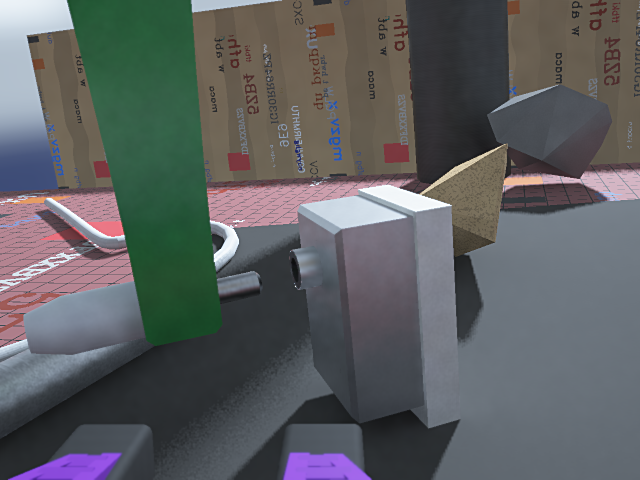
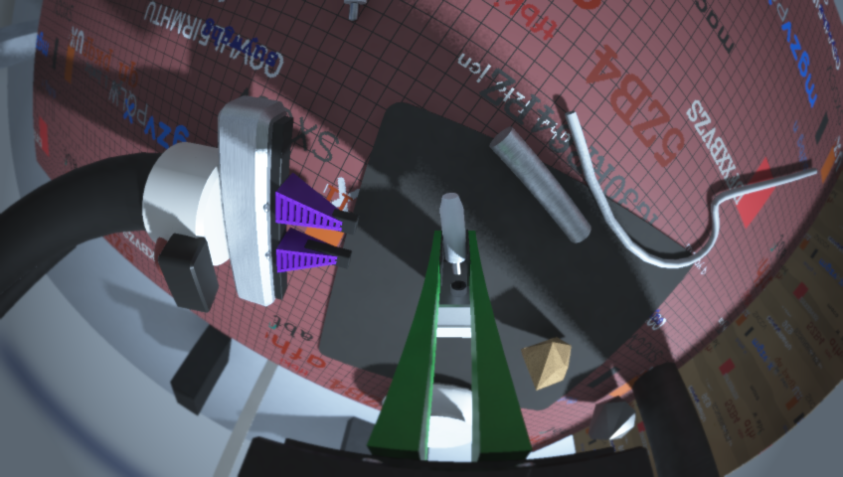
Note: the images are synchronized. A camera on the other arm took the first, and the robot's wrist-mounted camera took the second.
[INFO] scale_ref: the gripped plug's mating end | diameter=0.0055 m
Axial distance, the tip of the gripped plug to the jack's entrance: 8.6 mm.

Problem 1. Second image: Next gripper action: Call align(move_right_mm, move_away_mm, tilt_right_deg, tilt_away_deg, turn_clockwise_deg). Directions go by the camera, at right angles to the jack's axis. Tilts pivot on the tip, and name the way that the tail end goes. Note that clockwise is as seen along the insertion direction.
align(1.0, -1.0, 4, 0, 0)
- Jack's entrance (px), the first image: [295, 269]
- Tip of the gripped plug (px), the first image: [259, 282]
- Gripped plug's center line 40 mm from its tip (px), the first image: [67, 325]
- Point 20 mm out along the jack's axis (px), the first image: [207, 286]
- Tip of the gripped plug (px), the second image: [457, 272]
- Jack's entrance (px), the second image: [458, 285]
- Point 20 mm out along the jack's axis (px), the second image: [459, 257]
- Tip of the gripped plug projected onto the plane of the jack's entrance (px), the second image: [457, 284]
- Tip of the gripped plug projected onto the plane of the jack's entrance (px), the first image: [296, 275]
